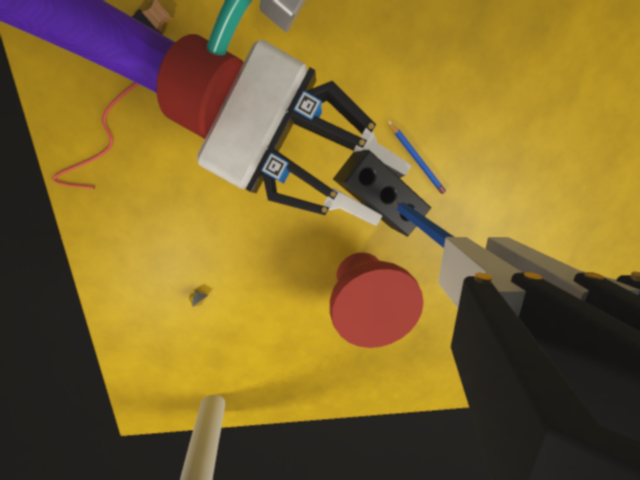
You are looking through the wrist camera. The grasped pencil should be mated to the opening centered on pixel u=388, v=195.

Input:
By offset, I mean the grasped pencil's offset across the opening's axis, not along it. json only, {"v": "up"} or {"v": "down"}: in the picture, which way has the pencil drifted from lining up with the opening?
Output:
{"v": "down"}
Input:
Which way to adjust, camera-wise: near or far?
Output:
Near.
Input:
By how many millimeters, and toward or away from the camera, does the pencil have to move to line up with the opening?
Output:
7.7 mm toward the camera.
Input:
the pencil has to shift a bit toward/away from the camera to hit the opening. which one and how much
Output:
toward, 7.7 mm
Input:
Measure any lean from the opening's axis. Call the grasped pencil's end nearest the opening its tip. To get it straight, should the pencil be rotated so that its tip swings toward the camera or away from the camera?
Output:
Toward the camera
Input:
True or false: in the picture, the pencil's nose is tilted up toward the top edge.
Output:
True
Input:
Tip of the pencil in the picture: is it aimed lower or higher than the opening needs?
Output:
higher
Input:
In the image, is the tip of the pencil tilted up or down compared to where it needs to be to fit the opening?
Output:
up
